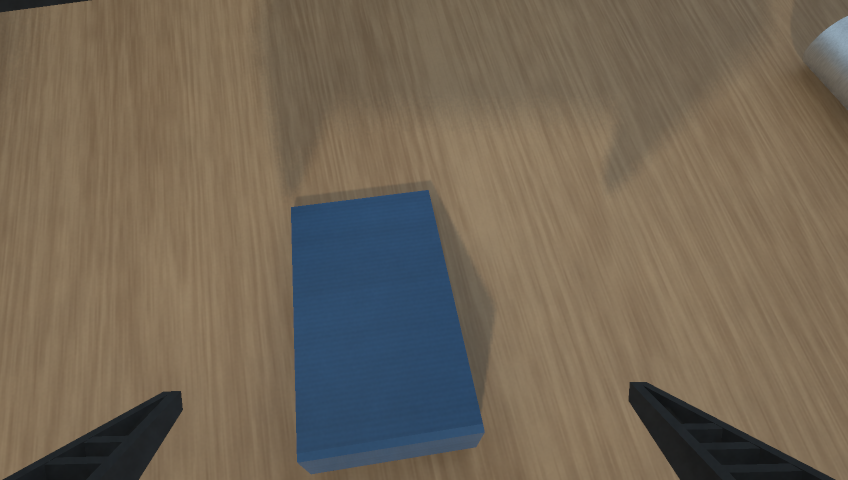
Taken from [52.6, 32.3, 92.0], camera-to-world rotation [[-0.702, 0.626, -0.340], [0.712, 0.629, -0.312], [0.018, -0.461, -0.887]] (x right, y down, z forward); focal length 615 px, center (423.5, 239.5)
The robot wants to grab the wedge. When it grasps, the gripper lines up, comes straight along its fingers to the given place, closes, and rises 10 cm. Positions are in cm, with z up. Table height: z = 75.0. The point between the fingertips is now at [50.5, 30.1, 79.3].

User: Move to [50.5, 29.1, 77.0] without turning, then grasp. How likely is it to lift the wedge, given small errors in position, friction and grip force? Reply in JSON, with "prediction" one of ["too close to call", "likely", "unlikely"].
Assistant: {"prediction": "too close to call"}

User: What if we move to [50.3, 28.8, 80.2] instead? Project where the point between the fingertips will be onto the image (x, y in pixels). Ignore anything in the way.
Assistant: [367, 332]

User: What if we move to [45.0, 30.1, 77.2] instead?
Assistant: [555, 266]

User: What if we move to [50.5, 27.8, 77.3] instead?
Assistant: [342, 348]
